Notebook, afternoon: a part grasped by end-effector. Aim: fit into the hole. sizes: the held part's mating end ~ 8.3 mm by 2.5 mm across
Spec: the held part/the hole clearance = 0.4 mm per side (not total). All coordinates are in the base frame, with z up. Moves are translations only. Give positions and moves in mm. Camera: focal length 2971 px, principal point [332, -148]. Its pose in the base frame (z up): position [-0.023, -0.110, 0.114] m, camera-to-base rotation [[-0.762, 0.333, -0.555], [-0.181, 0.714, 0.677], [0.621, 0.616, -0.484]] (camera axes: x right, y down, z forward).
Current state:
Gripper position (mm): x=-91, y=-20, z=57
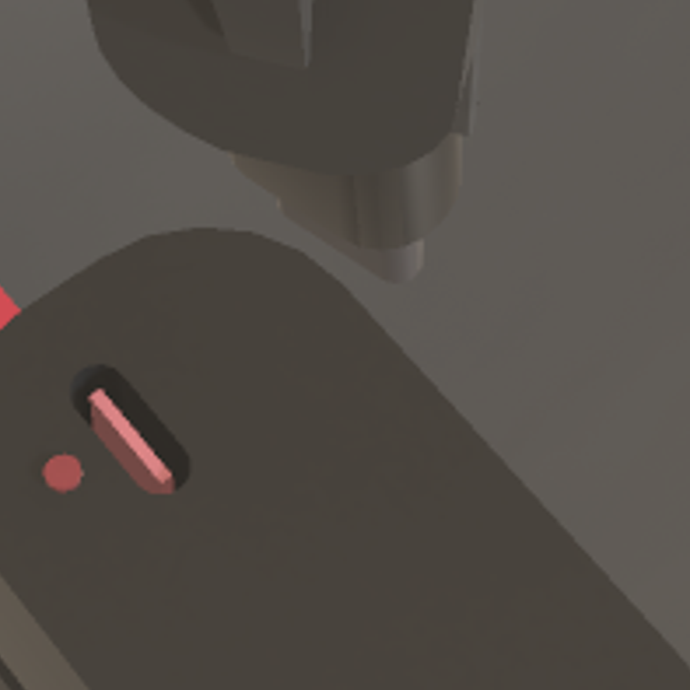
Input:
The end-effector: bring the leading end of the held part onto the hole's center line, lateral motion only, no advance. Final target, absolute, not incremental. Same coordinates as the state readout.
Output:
x=-82, y=-18, z=50
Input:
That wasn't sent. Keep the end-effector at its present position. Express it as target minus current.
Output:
x=0, y=0, z=0
